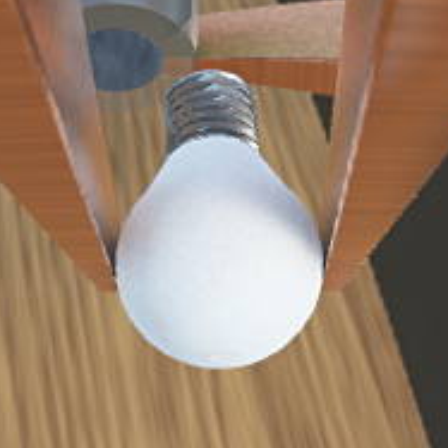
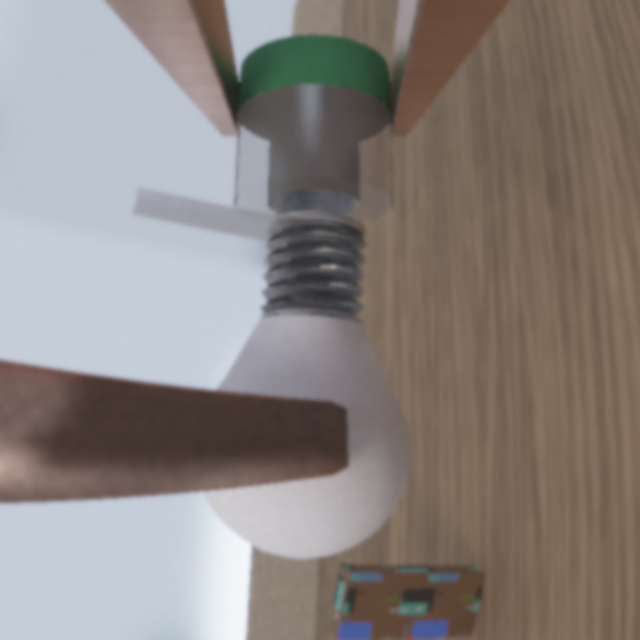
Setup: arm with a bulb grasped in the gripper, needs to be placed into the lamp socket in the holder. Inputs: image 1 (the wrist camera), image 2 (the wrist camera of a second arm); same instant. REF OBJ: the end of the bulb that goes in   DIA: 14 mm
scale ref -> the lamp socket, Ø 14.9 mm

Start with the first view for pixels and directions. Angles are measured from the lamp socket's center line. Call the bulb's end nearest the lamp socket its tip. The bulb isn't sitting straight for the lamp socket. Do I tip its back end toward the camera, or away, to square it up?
Away
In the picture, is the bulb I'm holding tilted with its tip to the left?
Yes
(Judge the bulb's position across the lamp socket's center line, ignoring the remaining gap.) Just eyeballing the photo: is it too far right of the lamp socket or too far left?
It's too far right.
